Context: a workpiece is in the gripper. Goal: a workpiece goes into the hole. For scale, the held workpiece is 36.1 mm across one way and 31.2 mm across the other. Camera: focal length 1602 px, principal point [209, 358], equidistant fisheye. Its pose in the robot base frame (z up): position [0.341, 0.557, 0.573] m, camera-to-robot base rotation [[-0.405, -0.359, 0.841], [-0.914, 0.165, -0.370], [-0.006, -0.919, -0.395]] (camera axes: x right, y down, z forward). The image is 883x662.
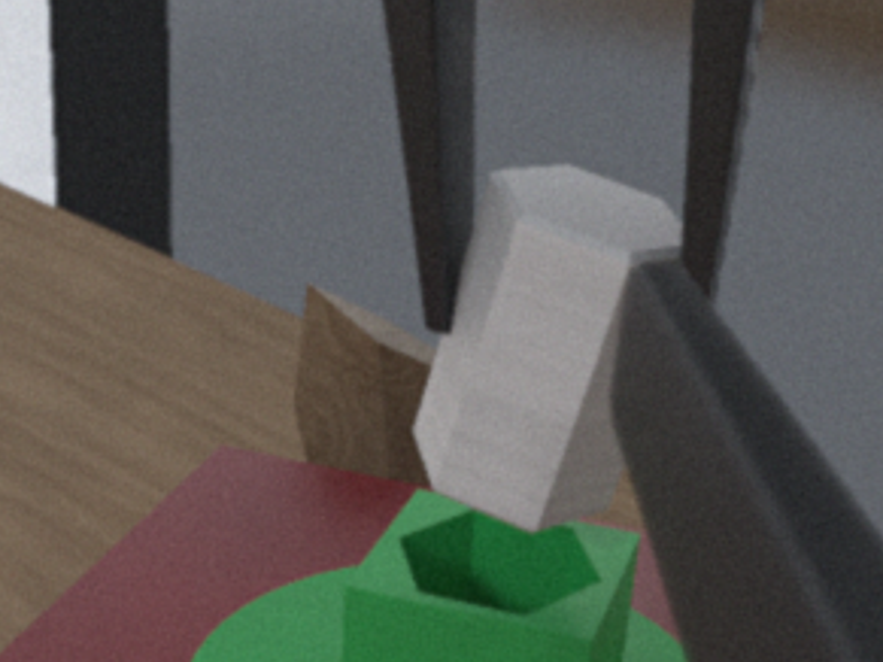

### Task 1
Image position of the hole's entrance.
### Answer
[498, 559]
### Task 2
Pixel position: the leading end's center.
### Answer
[507, 476]
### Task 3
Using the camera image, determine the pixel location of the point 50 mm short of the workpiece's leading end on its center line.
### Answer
[595, 211]
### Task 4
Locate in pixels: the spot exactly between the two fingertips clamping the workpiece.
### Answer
[568, 334]
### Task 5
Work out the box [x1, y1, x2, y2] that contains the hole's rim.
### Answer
[400, 510, 598, 613]
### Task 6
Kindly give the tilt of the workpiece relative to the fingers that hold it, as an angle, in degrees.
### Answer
17°
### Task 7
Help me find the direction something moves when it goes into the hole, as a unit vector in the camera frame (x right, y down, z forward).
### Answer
[0.01, 0.92, 0.39]
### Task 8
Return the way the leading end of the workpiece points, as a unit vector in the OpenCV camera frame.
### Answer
[-0.20, 0.86, 0.47]
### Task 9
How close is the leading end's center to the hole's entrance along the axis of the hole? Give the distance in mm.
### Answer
15.7 mm
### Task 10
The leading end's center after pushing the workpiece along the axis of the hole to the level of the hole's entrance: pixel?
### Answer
[500, 555]
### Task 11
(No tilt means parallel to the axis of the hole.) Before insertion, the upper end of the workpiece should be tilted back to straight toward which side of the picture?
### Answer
Left
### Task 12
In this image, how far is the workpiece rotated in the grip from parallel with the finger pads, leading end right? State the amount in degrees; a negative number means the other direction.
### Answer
-13
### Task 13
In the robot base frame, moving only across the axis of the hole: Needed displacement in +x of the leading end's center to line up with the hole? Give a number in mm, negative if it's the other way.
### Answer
-0.8
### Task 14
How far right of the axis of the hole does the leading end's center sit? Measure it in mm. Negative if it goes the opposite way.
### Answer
0.3
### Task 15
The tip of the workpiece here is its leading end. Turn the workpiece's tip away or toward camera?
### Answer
toward
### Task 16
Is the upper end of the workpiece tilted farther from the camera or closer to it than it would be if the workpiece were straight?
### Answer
closer
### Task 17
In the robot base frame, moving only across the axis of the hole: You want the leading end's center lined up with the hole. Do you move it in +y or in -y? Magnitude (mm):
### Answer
+y, 0.9 mm
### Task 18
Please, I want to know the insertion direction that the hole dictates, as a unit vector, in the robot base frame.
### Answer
[0.00, 0.00, -1.00]
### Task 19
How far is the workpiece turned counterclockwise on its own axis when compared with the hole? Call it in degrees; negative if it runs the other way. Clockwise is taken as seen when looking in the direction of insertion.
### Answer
1
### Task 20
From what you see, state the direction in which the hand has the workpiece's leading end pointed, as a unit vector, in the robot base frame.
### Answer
[0.17, 0.15, -0.98]
